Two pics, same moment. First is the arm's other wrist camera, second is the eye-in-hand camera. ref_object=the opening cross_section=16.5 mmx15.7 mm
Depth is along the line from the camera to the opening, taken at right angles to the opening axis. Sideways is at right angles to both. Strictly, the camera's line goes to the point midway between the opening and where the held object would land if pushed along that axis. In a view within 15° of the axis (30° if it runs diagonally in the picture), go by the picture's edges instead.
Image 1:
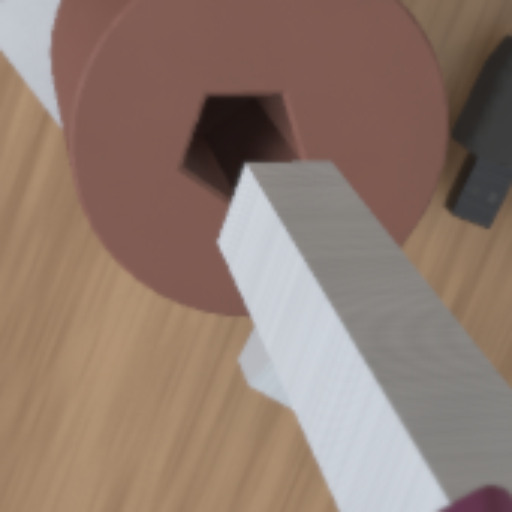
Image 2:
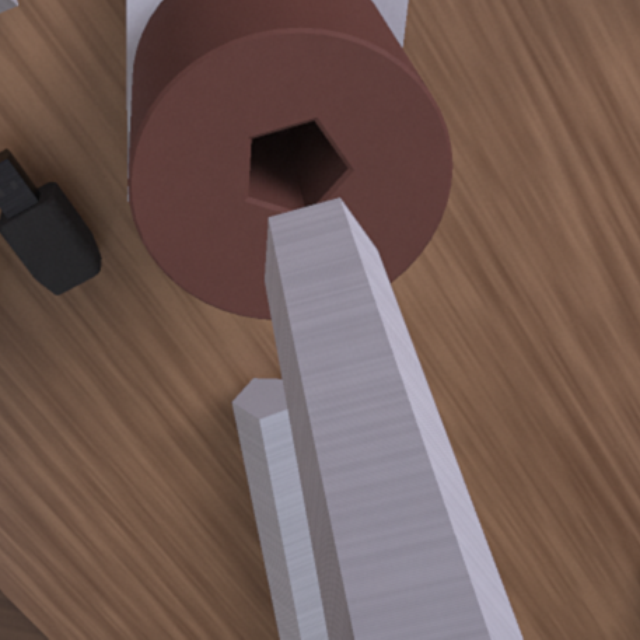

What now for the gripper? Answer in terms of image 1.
It's lined up and straight, so slide it straight in.
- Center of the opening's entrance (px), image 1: [243, 146]
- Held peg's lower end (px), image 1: [286, 218]
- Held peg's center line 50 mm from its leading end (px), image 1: [425, 444]
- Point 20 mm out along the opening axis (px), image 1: [275, 198]
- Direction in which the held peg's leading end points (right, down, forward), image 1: [-0.13, -0.20, 0.97]
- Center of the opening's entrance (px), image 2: [294, 170]
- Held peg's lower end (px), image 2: [316, 249]
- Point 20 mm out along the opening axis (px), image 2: [310, 229]
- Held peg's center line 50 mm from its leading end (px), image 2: [384, 500]
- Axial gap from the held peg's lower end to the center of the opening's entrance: 26.3 mm
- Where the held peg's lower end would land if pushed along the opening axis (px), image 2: [293, 169]
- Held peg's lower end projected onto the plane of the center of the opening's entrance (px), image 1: [243, 147]

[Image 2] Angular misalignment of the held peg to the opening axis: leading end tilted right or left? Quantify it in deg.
Right, 0.1°
